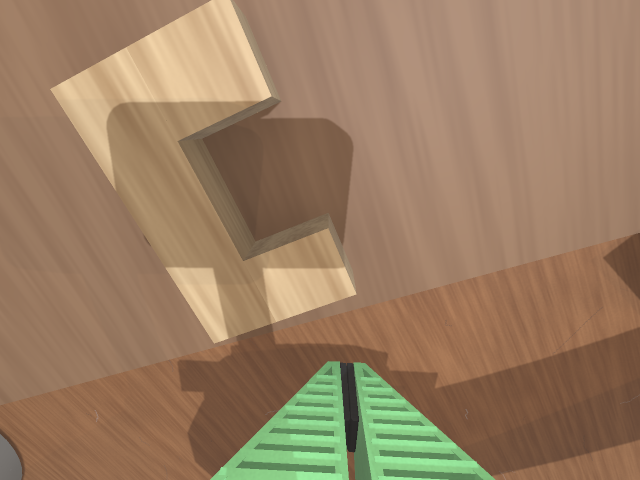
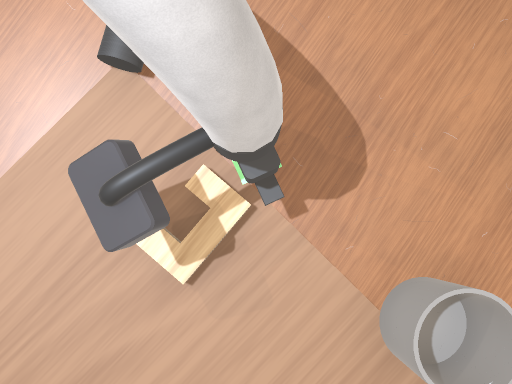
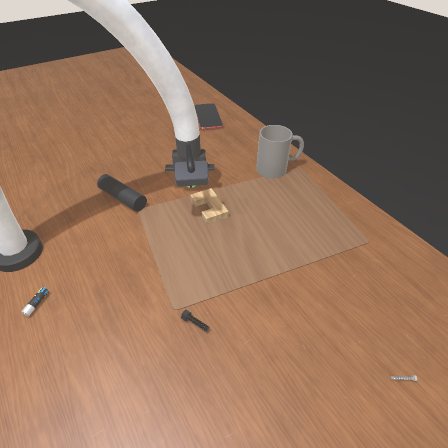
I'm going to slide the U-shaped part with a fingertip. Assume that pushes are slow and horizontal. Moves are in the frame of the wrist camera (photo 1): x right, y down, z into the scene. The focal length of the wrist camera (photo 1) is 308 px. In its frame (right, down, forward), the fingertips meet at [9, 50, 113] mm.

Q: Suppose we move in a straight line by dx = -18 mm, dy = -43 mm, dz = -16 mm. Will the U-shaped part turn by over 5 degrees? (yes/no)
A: yes

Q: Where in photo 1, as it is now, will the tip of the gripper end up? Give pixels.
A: [293, 261]

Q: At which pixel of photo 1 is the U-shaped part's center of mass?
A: [217, 200]
